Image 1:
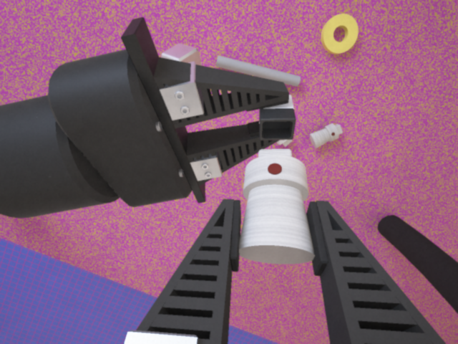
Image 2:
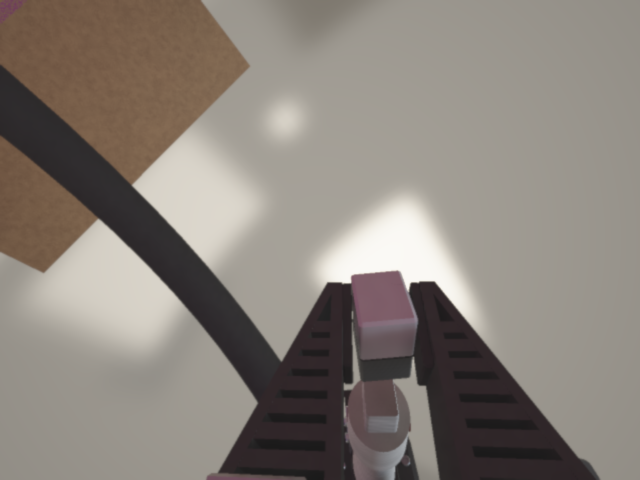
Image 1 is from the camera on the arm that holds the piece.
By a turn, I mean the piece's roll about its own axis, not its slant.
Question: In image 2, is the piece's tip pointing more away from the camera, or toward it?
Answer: Toward
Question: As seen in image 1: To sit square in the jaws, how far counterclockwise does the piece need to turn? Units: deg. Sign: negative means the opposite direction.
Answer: -4.2
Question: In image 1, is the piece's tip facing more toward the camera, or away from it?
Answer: Away
